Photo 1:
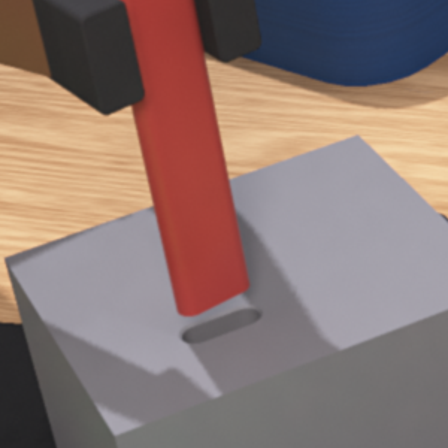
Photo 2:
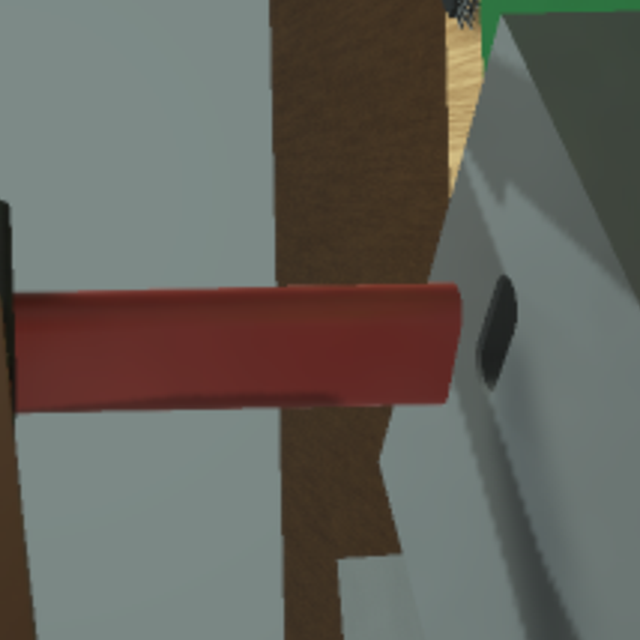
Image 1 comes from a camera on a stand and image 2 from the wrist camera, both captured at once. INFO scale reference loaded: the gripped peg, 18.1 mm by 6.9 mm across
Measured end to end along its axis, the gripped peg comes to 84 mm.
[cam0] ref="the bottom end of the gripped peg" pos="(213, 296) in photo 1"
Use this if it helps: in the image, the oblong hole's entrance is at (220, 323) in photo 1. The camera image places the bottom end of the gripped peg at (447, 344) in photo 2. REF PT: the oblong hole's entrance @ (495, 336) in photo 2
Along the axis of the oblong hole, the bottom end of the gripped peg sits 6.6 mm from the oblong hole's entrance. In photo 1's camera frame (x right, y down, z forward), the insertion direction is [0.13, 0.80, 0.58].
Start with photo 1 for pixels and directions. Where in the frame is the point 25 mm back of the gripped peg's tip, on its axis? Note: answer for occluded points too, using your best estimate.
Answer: (193, 201)
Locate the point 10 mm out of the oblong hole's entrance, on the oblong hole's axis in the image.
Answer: (212, 287)
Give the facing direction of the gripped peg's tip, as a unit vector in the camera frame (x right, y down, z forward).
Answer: [0.13, 0.80, 0.58]
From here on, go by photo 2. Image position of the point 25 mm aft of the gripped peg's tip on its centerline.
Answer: (256, 348)
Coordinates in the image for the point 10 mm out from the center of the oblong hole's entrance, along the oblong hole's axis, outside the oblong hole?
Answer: (419, 338)
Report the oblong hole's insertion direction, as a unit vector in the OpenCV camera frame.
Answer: [1.00, -0.02, 0.00]
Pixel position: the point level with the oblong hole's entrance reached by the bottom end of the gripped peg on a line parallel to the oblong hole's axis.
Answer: (498, 343)
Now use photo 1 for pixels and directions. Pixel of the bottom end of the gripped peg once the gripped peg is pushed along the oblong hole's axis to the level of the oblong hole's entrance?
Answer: (218, 321)
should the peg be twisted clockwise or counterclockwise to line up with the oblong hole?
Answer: clockwise
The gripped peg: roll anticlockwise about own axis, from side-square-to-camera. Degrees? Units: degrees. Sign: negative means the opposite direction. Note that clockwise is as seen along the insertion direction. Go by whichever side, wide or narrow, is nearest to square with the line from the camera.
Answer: 26
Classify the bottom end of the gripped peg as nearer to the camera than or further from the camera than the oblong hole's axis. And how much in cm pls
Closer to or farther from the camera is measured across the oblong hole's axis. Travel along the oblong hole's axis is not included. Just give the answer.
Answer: 0.1 cm further
